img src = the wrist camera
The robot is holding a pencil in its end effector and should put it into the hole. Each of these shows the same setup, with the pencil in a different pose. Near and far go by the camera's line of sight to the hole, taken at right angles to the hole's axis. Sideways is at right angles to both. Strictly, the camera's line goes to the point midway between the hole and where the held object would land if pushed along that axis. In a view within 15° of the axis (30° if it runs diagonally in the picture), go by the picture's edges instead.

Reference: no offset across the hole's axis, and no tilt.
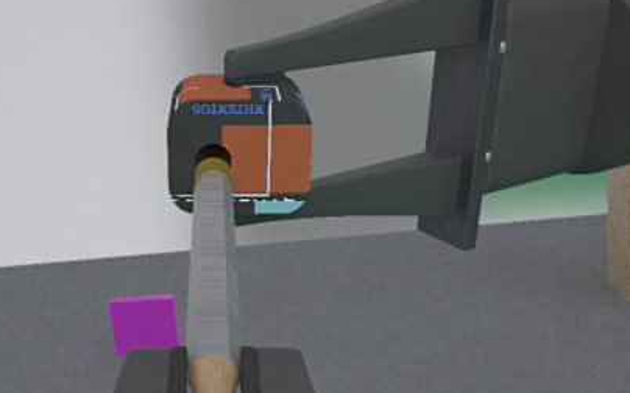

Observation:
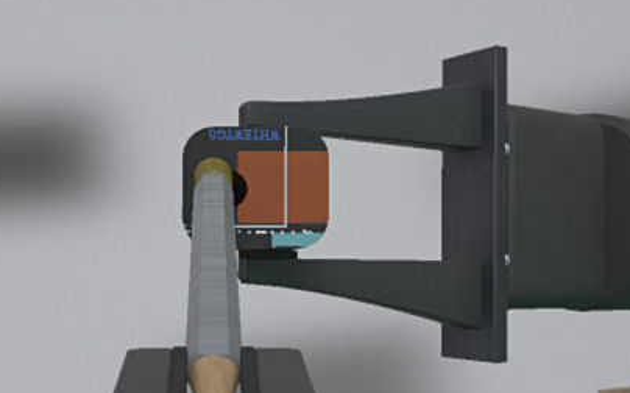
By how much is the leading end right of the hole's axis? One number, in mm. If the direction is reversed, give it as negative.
-3.8

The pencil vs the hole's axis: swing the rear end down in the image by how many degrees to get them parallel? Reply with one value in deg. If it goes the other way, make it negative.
-25

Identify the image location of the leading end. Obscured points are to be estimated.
(213, 173)

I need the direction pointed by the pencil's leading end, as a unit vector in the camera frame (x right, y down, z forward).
[0.01, -0.42, 0.91]

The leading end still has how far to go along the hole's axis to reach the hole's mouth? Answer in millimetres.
Hard to tell when looking along the axis: probably 0 to 15 mm. A side view would settle it.

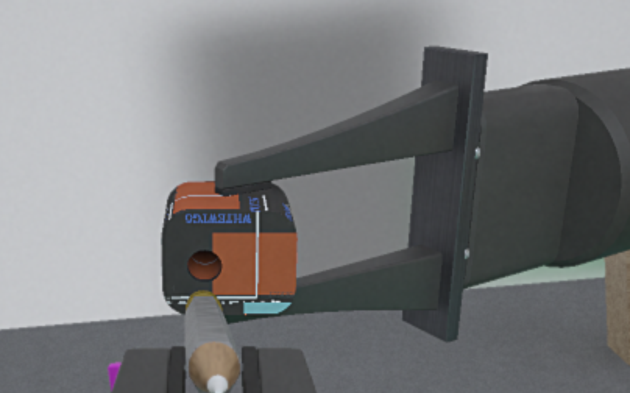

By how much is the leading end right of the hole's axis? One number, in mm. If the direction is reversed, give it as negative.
-0.1

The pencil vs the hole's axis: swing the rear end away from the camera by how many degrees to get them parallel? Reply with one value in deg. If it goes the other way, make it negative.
18

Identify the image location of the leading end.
(202, 307)

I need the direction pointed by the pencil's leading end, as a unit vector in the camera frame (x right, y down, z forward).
[-0.02, -0.04, 1.00]

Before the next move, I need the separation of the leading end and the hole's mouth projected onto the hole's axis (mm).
17.9 mm

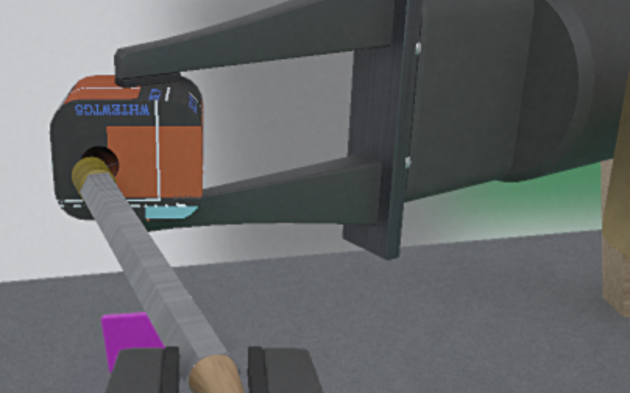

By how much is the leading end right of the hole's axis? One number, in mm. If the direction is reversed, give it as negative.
-1.5

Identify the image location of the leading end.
(89, 173)

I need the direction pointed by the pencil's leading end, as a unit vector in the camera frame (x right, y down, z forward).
[-0.31, -0.41, 0.86]

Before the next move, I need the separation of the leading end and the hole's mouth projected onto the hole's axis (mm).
4.0 mm
